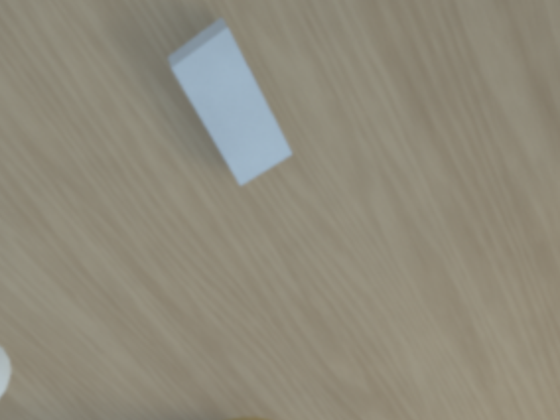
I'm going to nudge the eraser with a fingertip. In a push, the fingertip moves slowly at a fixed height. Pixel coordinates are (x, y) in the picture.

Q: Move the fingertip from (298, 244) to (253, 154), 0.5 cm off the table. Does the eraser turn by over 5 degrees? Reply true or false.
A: false
